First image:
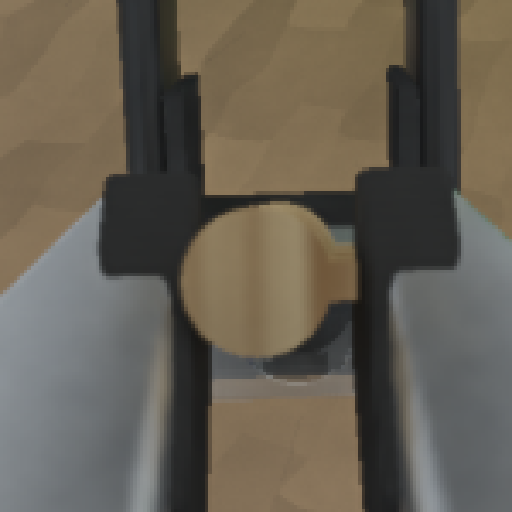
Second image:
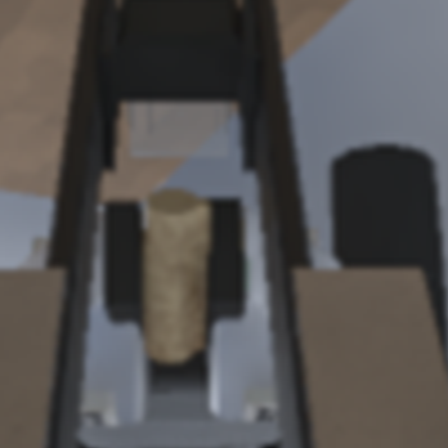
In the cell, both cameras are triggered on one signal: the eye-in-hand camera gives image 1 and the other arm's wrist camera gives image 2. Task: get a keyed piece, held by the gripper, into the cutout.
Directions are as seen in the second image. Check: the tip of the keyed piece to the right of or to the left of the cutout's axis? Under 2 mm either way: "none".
none
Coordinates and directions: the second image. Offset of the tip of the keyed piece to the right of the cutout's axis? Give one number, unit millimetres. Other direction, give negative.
-1.1
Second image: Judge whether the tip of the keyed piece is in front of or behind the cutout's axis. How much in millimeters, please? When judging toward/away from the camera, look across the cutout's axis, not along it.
7.9 mm in front
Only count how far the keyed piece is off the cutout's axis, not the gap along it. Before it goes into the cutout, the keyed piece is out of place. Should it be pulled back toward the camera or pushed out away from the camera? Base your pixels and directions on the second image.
Pushed out
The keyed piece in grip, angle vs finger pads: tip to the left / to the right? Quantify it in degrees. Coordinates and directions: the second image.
3 degrees right
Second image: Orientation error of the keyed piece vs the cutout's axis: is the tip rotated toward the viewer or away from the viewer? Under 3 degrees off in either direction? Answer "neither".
Away
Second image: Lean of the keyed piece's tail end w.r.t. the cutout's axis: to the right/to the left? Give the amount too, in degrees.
1 degree left
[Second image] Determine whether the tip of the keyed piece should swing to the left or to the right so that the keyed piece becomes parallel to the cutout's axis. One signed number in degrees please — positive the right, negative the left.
-1
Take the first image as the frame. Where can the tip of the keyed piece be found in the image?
[280, 259]
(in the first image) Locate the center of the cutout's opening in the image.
[297, 327]
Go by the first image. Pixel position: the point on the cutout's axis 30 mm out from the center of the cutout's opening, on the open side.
[294, 440]
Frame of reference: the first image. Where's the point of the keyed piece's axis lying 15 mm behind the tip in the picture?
[269, 269]
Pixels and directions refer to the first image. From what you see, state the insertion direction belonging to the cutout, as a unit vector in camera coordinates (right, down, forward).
[0.02, -0.22, 0.97]
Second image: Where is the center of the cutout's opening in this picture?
[179, 133]
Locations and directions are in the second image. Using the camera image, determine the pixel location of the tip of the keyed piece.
[172, 201]
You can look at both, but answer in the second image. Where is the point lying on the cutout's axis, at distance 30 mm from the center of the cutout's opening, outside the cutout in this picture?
[179, 266]
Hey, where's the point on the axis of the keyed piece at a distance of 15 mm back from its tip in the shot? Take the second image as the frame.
[170, 277]
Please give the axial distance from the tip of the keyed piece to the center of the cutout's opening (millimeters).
8.3
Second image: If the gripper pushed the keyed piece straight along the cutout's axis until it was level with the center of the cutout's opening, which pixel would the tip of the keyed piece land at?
[172, 161]
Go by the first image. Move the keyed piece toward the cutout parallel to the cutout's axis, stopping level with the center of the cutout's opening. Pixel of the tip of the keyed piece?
[281, 239]
